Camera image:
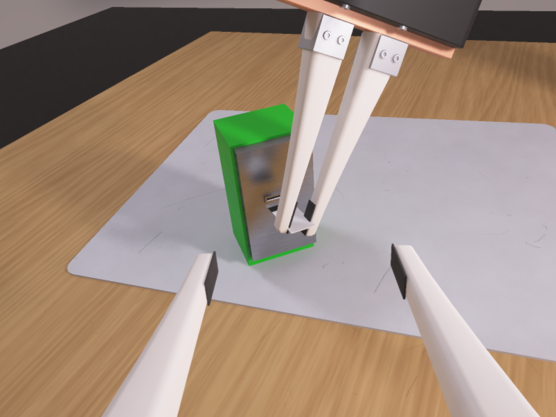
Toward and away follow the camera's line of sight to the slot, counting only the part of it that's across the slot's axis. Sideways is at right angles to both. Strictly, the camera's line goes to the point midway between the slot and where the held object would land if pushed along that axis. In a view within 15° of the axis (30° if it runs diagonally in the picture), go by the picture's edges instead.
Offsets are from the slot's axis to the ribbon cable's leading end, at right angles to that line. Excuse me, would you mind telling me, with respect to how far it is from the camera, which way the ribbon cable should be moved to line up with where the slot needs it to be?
Farther from the camera
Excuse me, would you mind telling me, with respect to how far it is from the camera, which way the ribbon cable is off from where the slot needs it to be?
Too near the camera
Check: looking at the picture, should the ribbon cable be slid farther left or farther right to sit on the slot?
Farther right
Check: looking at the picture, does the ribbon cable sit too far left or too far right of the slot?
Too far left
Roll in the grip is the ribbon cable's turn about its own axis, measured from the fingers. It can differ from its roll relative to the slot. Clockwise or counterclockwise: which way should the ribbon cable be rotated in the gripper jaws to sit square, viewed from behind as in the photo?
Clockwise
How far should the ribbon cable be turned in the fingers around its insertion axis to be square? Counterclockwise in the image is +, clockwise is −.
-24°
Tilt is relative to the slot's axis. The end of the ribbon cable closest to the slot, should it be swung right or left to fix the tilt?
It should be swung right.
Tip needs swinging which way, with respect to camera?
Toward the camera.
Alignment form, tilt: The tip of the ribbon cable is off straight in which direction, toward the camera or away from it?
The tip is off straight by 4° away from the camera.
